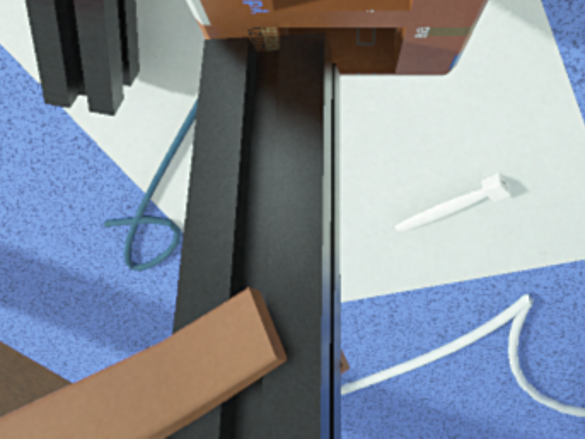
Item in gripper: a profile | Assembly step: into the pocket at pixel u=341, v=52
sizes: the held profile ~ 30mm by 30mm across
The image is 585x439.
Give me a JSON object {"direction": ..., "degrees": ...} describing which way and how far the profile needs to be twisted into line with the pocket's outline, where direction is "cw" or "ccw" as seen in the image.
{"direction": "cw", "degrees": 7}

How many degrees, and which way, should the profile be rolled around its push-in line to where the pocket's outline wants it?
7° clockwise.

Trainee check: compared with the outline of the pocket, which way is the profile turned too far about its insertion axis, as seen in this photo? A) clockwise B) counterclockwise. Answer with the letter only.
B

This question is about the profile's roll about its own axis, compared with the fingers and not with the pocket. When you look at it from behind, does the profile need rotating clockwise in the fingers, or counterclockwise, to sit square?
counterclockwise

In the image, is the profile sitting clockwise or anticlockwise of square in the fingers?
clockwise

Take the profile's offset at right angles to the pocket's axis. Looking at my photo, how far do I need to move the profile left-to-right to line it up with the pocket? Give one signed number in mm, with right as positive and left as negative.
+16.9 mm

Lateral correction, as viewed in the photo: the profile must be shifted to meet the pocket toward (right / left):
Right

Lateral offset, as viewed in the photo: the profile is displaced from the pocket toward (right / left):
Left
